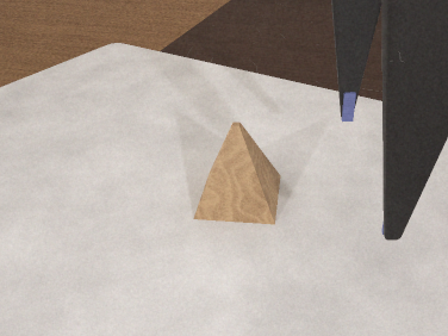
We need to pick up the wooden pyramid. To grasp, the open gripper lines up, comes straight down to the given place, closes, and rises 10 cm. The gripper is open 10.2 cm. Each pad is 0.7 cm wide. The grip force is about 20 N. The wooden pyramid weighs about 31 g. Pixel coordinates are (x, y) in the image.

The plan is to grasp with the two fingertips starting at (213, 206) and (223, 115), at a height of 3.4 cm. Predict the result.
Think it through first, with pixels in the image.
Way in: clear.
The fingers overlap it by 0.9 cm from their tips.
Width at the pads: 2.1 cm
Once gripped, the pads press on it about 25° from head-on.
Weight: about 31 g
Center of mass: (238, 177), 1.0 cm horizontally from the middle of where it's gripped
The pads can hold that.
Answer: It's held firmly, and lifts cleanly.
